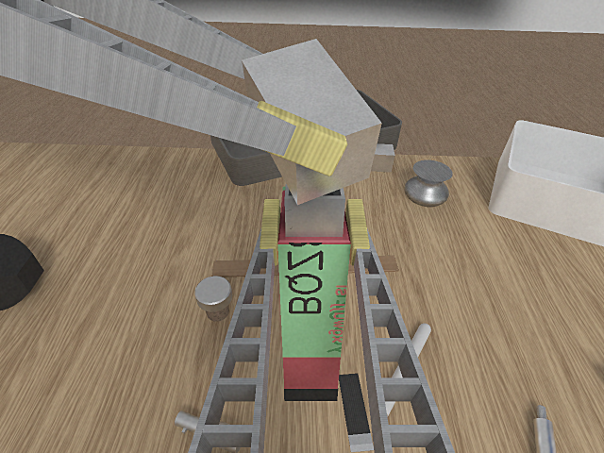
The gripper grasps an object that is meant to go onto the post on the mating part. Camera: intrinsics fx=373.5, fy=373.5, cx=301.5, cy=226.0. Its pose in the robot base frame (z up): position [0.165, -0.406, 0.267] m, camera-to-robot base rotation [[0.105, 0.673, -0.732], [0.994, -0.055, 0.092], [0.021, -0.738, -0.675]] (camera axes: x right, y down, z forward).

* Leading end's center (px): (307,147)
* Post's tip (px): (313,175)
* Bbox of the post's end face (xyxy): [284, 155, 345, 199]
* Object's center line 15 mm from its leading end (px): (307,115)
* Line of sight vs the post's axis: 64 degrees
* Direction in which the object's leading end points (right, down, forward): [0.01, 0.50, 0.86]
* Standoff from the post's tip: 10.9 mm
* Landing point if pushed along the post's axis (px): (306,175)

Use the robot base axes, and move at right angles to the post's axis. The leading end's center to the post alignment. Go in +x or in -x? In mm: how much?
0.1 mm +x

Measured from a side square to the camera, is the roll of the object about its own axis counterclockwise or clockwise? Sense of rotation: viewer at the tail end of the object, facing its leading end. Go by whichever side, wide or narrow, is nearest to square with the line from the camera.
Counterclockwise

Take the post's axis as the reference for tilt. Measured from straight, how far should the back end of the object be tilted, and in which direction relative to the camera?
26°, away from the camera

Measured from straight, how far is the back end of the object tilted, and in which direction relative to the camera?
26°, toward the camera

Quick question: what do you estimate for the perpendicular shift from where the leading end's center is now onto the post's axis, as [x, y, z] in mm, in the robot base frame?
[0.1, 2.5, 0.0]

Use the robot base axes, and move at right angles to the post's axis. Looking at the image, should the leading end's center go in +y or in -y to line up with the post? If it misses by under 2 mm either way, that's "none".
+y

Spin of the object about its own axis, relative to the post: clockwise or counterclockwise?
Counterclockwise

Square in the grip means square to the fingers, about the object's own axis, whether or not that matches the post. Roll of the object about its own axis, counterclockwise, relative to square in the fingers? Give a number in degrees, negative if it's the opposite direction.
24

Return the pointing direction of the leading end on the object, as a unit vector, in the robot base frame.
[-0.29, 0.06, -0.95]
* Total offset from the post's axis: 2.5 mm
